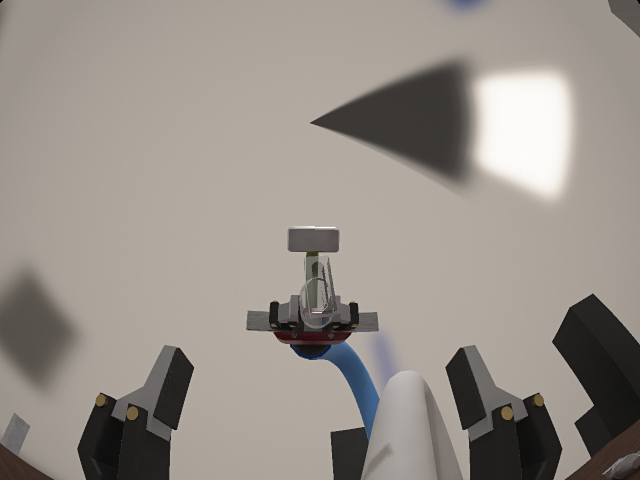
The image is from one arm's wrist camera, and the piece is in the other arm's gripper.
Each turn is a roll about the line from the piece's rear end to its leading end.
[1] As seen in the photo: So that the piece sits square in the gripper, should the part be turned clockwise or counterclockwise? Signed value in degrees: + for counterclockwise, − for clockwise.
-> -6
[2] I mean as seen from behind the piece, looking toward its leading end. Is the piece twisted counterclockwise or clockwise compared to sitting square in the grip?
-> clockwise
